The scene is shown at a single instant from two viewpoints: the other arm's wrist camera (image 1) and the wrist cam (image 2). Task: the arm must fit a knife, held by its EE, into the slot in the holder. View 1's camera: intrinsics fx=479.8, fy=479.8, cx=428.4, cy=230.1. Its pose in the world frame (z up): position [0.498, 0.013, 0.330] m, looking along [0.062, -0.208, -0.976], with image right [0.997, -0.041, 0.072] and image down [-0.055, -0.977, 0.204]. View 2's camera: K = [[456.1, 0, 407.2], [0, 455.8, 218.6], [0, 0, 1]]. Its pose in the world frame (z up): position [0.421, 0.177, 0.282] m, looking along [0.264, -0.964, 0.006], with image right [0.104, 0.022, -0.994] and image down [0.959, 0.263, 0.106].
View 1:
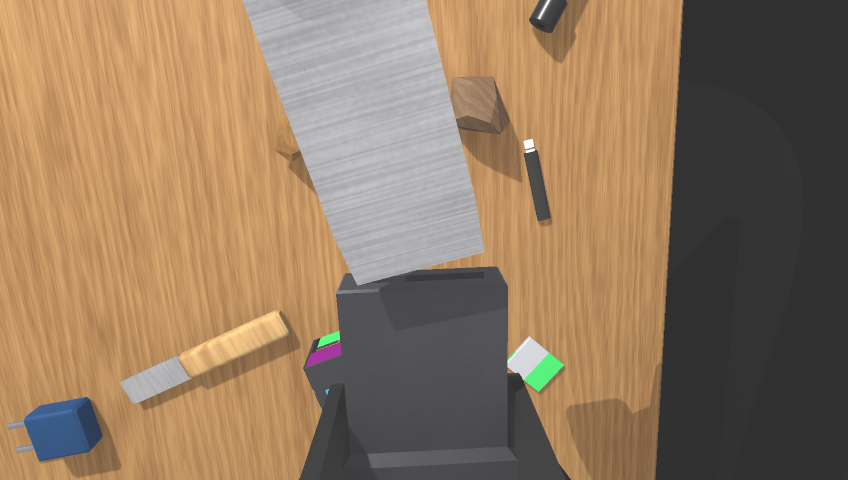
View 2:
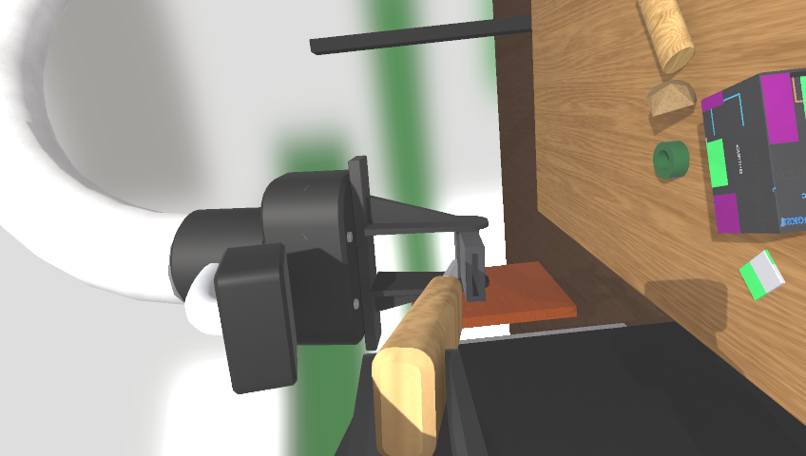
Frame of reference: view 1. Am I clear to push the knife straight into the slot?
Not yet. Swing the knife's rear end 13 degrees right and 9 degrees farther from the camera, pivoting on its tip. Shift the knife 9 mm farther from the camera. Then push it straight in.

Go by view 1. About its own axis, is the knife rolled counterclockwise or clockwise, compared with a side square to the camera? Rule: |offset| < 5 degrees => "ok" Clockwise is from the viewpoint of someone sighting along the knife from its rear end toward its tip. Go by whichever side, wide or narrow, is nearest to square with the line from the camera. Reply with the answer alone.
clockwise
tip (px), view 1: [420, 267]
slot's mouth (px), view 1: [421, 277]
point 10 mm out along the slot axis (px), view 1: [419, 216]
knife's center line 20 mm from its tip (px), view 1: [376, 129]
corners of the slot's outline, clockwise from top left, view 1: [358, 277], [483, 271], [486, 277], [356, 283]
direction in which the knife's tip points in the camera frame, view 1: [0.26, 0.88, 0.39]
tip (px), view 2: [456, 280]
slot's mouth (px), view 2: [475, 275]
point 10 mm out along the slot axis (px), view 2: [478, 284]
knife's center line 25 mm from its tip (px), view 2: [451, 291]
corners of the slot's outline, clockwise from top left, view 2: [471, 253], [478, 253], [479, 296], [472, 296]
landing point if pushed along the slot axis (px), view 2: [455, 276]
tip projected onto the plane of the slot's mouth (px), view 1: [421, 299]

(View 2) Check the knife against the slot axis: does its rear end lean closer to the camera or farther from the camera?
closer

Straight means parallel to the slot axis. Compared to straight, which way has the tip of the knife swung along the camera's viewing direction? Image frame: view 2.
Away from the camera

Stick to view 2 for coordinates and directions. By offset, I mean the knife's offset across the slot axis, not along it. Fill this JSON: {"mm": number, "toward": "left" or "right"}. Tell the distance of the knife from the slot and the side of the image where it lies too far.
{"mm": 9, "toward": "left"}

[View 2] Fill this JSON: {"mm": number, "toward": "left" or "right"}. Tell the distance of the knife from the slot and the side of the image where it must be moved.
{"mm": 9, "toward": "right"}
